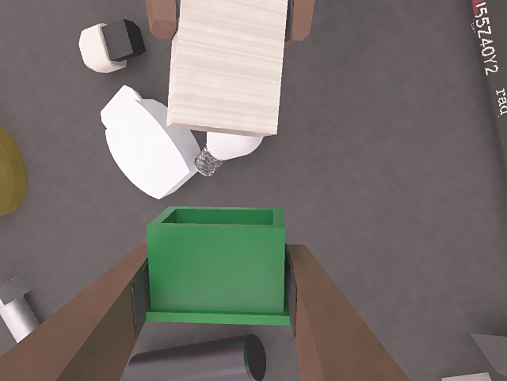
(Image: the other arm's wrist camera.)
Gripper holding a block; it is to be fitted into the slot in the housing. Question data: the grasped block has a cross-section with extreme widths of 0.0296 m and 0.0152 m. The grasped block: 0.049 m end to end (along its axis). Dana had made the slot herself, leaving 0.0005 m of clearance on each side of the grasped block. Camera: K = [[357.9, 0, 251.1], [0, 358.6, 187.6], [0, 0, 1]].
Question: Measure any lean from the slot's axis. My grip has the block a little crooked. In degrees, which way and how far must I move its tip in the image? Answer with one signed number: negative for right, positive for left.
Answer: -5°
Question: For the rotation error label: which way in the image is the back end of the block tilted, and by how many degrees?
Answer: Right, 5°
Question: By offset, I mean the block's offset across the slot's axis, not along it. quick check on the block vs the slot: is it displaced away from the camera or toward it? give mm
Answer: away from the camera, 5.6 mm
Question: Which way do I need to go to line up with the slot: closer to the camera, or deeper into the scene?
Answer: Closer to the camera.
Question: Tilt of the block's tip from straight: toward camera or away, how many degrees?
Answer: Toward, 7°
